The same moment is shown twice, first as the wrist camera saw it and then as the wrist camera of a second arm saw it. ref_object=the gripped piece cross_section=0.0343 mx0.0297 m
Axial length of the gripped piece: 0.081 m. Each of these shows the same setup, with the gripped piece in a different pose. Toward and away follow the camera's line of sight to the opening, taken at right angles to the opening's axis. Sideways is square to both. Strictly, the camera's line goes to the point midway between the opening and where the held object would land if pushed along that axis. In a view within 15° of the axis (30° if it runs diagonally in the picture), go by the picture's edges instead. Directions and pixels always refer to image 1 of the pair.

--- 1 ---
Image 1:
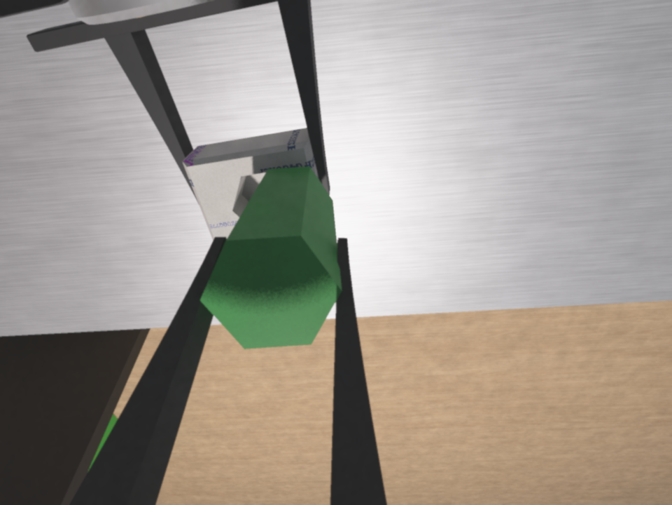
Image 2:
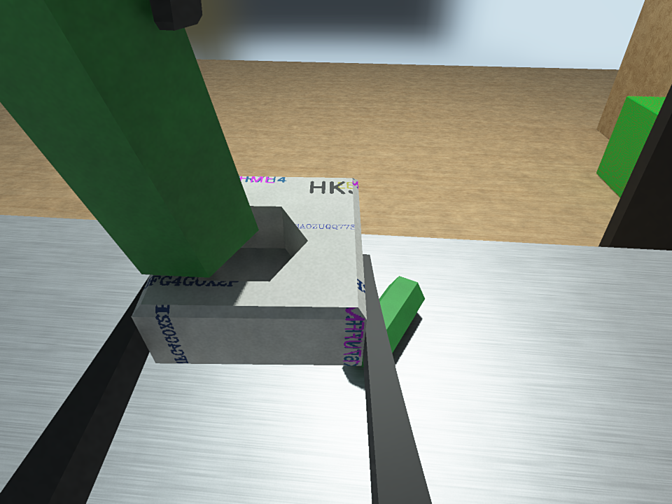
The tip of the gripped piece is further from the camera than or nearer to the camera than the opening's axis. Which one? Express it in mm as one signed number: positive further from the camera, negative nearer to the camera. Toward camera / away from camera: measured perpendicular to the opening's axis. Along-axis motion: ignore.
-7.9

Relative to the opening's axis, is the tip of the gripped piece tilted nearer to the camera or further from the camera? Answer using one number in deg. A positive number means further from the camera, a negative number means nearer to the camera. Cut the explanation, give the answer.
11
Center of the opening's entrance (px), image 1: (269, 205)

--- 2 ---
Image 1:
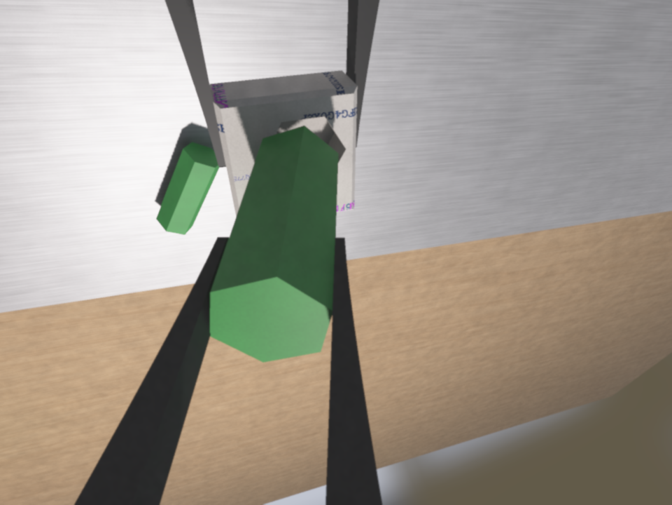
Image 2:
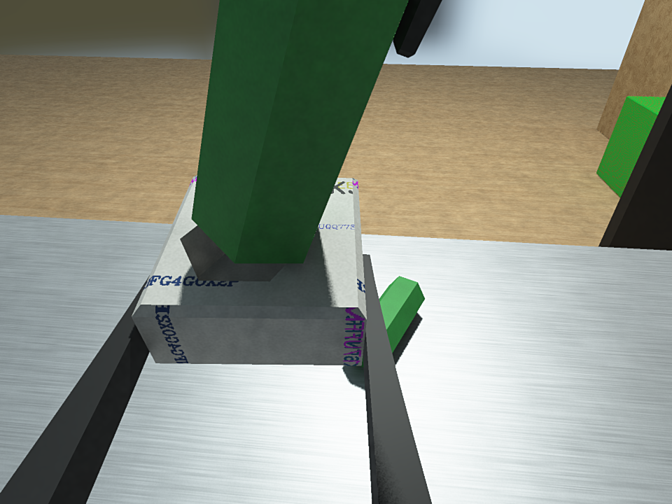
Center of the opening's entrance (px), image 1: (305, 154)

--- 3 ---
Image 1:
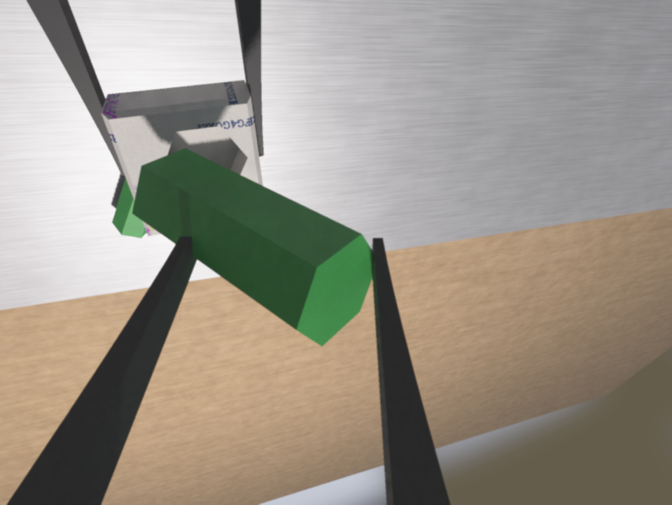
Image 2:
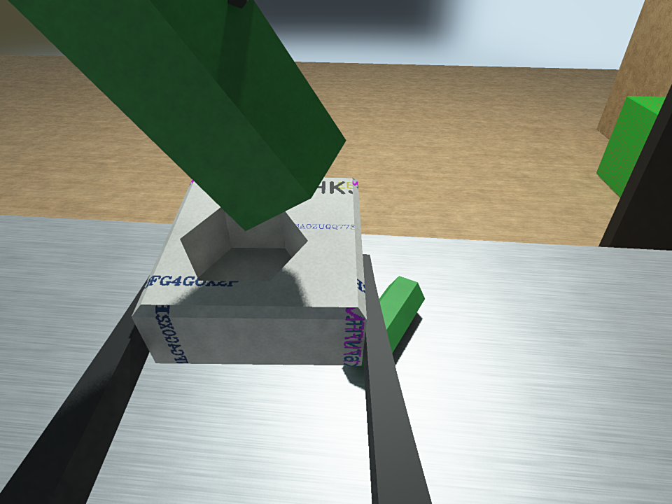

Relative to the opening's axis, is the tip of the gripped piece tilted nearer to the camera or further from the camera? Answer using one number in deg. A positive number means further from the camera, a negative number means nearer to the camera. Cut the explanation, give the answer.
7
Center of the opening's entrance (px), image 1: (206, 163)

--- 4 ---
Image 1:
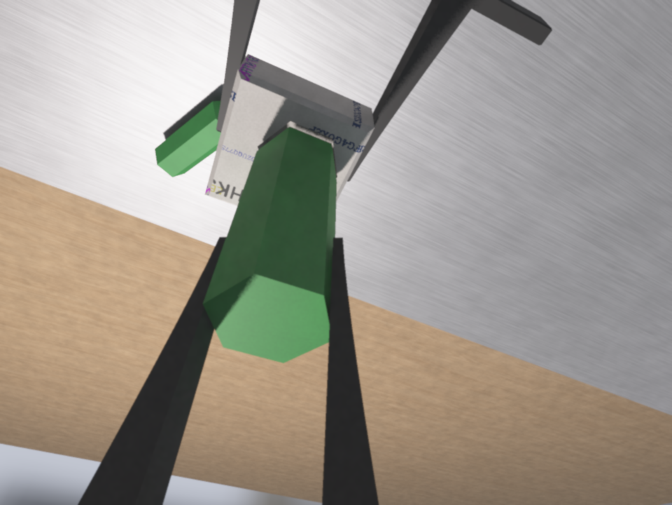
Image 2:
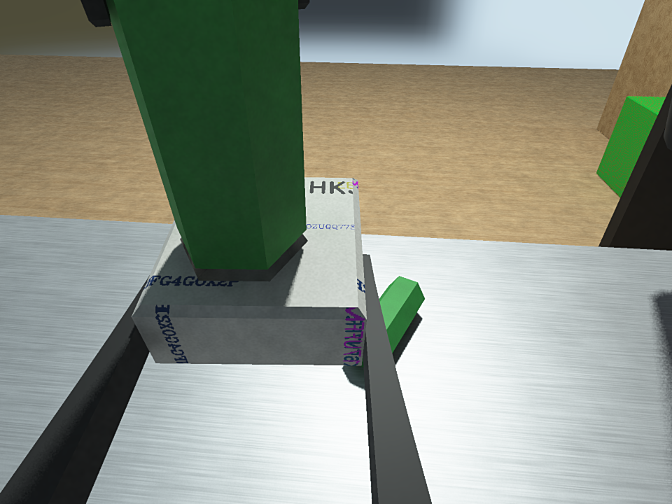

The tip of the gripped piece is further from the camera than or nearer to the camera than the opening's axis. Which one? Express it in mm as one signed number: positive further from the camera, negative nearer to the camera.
0.1

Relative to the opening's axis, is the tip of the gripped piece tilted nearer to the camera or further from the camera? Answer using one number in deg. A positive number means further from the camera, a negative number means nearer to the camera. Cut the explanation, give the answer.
0
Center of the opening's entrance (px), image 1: (298, 162)

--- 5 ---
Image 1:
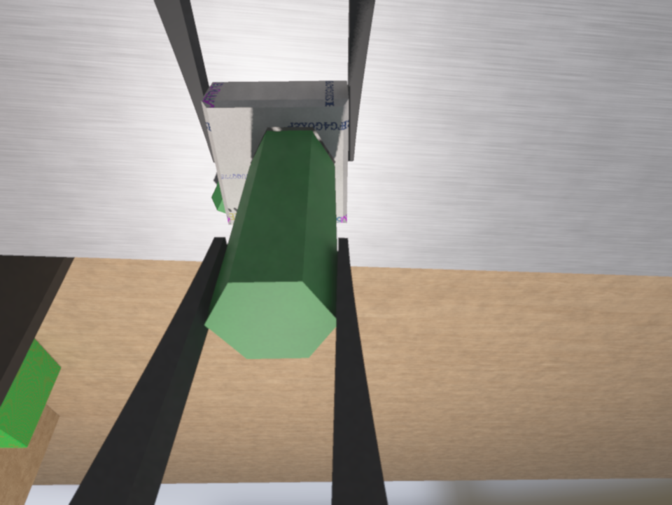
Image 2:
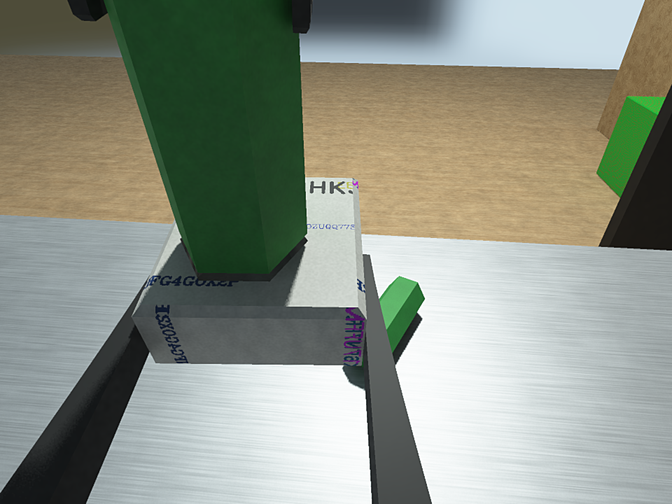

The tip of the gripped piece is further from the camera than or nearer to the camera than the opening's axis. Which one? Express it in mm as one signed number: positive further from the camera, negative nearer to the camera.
0.1

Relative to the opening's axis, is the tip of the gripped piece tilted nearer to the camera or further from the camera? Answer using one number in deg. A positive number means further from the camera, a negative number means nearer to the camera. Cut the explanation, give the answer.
0
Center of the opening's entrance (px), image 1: (293, 162)
